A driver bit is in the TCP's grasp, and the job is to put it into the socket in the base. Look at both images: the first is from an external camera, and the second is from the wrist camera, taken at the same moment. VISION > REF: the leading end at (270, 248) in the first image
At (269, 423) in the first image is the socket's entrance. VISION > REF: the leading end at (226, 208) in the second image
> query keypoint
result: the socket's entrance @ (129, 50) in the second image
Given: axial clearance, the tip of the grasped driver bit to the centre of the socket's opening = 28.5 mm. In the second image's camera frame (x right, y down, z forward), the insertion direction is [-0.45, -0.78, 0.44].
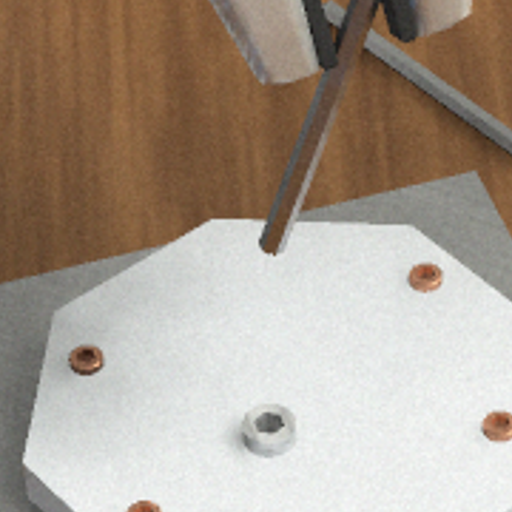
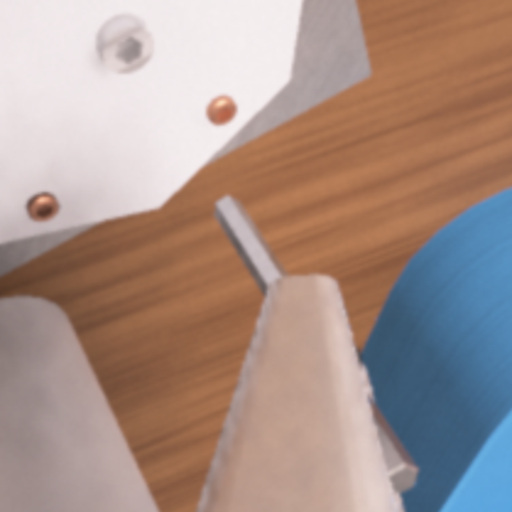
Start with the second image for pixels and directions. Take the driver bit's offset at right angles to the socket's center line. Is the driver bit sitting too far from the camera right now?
No
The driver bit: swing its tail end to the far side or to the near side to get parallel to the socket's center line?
Far side
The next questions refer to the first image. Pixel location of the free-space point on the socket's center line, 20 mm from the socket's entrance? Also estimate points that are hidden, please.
(262, 303)
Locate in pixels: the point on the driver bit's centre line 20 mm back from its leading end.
(325, 105)
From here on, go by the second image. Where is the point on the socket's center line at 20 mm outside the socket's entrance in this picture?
(195, 163)
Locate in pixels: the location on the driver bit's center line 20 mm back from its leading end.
(287, 302)
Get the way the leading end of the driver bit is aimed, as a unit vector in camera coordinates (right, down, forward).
[-0.35, -0.59, 0.72]
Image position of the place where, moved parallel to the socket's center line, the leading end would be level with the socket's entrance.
(128, 41)
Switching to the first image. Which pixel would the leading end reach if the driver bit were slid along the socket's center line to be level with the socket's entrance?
(279, 422)
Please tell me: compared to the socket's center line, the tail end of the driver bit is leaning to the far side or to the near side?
Far side
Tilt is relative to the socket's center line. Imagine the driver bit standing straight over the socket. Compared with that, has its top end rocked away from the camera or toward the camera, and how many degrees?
Away from the camera, 6 degrees.
